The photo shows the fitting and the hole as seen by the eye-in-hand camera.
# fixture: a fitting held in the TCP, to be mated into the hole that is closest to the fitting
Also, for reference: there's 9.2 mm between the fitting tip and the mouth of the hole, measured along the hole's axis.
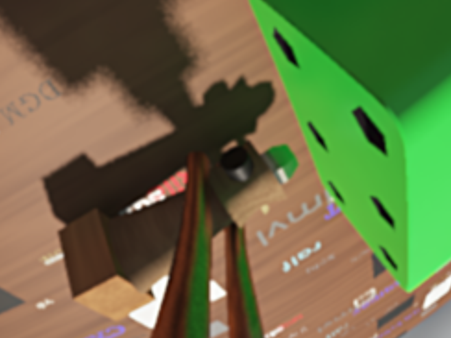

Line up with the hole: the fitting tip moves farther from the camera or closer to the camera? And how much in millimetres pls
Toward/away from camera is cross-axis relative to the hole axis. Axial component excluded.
Hard to tell from this view: somewhere between 10.0 mm closer and 3.0 mm farther. A closer look or another angle would help.
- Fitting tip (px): (291, 153)
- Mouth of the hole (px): (317, 135)
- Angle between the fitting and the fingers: 70.7 degrees
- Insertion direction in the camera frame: [0.84, -0.53, 0.04]
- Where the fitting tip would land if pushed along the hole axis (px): (317, 135)
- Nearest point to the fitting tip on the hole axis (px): (291, 153)
